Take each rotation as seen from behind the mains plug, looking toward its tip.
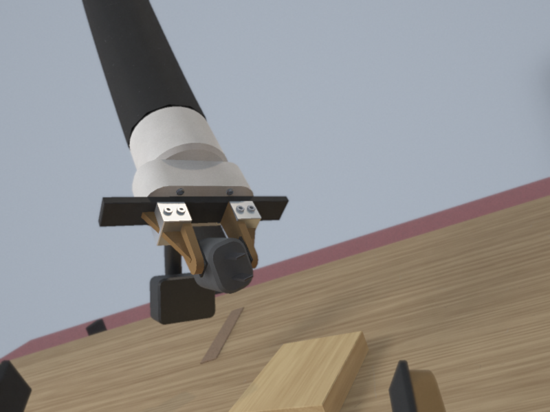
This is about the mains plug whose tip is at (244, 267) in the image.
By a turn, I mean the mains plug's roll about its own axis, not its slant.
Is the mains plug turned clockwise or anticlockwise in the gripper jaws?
Clockwise
